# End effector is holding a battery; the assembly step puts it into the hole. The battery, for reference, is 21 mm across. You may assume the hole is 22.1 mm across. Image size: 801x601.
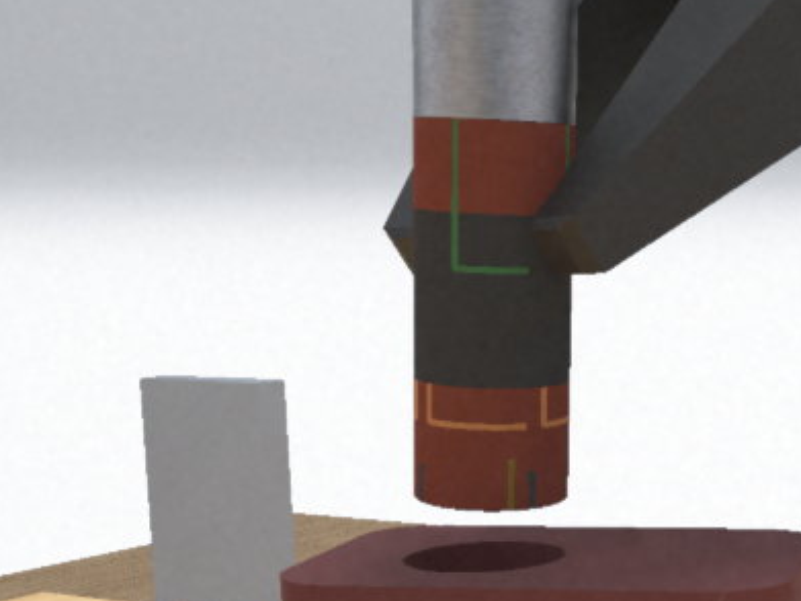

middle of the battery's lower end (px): (491, 497)
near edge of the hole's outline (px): (485, 572)
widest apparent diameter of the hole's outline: 164 px
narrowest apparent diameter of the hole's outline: 30 px
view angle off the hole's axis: 79 degrees
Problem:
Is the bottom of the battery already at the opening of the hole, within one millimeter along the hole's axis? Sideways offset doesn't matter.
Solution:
no
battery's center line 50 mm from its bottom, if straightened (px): (476, 124)
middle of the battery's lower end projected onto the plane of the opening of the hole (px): (493, 554)
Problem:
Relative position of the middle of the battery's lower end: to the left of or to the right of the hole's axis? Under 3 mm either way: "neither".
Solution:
neither
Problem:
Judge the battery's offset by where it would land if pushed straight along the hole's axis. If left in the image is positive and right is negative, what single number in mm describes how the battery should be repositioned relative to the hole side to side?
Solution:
+1.2 mm
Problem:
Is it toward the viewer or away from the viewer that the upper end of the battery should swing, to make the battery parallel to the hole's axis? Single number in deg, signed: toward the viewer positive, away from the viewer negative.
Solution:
-4
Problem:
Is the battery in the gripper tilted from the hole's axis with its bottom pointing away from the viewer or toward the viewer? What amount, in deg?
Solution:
away, 4 degrees
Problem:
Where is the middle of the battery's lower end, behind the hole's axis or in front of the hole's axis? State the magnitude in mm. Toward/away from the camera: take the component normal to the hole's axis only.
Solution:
behind, 1.0 mm
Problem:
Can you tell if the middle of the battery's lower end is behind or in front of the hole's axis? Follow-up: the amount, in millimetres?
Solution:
behind, 1.0 mm
